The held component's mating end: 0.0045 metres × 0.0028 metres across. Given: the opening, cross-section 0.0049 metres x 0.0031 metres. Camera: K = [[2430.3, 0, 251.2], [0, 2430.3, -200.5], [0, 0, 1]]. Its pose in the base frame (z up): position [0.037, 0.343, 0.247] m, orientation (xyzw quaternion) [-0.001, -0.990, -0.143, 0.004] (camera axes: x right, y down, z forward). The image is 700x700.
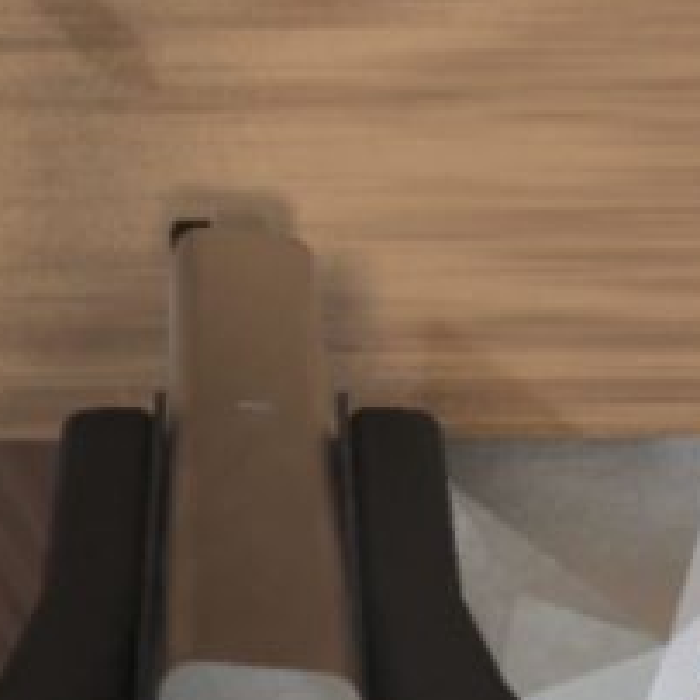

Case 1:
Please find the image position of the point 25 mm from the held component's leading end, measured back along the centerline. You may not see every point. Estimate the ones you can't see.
(245, 364)
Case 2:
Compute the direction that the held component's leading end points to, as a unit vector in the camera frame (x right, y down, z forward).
[-0.02, -0.22, 0.98]
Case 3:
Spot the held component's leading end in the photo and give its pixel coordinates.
(240, 220)
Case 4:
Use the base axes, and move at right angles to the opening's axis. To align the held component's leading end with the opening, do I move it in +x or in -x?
+x
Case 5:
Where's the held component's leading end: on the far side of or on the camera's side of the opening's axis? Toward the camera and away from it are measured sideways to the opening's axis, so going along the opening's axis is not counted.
Camera's side
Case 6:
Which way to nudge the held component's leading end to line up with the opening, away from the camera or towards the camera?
Away
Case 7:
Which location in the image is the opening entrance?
(200, 237)
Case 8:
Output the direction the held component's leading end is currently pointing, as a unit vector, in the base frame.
[0.01, 0.07, -1.00]
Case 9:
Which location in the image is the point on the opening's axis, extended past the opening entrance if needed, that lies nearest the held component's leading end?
(199, 279)
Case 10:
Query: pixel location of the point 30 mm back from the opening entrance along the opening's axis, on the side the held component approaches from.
(194, 438)
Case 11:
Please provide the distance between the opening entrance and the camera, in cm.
19.8 cm
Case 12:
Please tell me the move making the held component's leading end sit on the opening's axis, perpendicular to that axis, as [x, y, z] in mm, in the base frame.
[3.2, 4.9, 0.0]
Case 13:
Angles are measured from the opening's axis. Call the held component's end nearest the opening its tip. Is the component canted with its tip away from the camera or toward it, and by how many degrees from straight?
Tip away from the camera, 4°
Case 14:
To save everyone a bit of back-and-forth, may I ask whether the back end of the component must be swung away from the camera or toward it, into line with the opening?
Away
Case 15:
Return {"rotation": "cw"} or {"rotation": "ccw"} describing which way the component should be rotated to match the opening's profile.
{"rotation": "ccw"}
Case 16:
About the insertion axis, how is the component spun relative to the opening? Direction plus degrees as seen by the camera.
CW 7°
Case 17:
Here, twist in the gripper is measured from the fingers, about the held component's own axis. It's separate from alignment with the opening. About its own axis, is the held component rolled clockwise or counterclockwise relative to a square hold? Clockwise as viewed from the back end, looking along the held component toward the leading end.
Clockwise
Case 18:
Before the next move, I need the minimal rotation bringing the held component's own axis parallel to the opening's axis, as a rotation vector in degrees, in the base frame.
[-4, 1, 0]
